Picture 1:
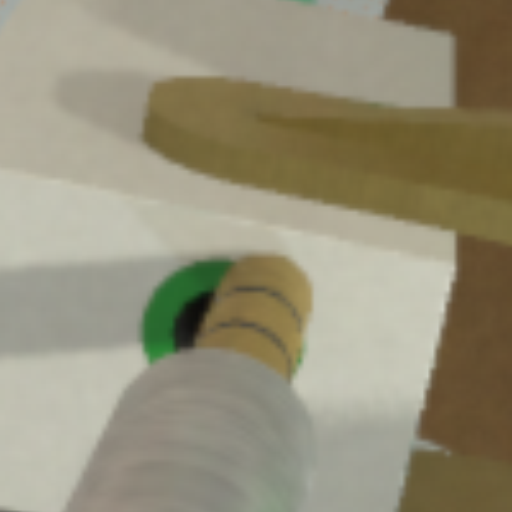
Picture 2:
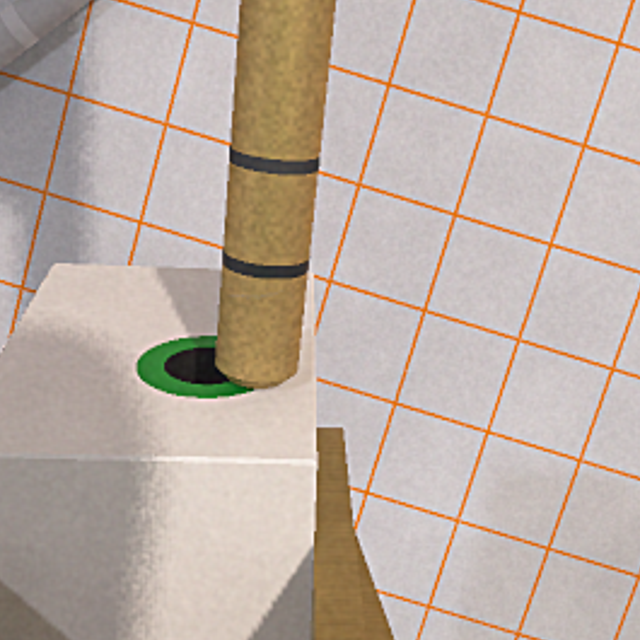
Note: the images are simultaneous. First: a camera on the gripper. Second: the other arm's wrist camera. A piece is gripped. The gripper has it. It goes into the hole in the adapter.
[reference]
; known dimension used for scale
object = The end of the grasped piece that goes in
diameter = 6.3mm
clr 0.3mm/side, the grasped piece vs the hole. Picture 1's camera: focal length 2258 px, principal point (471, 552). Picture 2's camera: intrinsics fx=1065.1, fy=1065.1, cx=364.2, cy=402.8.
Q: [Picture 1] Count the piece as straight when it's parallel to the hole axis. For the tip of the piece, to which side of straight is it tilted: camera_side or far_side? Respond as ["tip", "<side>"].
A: ["tip", "far_side"]
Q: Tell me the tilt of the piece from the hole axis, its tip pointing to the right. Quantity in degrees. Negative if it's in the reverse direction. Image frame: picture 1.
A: 3
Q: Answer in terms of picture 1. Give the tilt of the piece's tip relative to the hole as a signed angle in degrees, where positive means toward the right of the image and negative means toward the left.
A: +3°
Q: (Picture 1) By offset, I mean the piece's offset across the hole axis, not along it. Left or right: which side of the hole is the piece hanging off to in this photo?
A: right
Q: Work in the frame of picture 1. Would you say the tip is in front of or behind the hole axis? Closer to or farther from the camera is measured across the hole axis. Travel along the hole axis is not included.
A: in front
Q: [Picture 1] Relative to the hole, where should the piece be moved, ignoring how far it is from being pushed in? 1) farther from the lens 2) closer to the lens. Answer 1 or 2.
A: 1
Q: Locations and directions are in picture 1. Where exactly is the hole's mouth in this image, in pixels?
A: (223, 336)
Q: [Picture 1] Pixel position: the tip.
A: (267, 293)
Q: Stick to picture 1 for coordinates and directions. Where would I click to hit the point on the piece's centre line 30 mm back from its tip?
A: (212, 448)
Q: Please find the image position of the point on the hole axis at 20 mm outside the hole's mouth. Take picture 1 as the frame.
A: (194, 460)
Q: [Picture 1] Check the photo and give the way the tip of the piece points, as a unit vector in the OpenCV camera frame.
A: [0.02, -0.39, 0.92]
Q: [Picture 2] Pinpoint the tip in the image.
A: (255, 376)
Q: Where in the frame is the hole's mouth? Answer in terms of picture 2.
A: (208, 365)
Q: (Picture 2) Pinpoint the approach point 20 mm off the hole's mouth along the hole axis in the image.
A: (204, 109)
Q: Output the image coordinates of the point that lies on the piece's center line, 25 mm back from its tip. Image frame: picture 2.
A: (285, 38)
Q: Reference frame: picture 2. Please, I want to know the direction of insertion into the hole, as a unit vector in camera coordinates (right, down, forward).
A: [-0.05, 0.89, 0.46]
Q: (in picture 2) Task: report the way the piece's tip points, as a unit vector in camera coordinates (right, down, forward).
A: [-0.12, 0.90, 0.41]
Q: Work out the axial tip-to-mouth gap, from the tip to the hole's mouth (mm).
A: 0 mm
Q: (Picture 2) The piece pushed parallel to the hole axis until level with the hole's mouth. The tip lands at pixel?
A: (255, 380)
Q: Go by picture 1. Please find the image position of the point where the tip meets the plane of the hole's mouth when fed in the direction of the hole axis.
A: (268, 292)
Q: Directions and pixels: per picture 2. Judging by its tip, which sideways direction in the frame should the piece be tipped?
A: Right
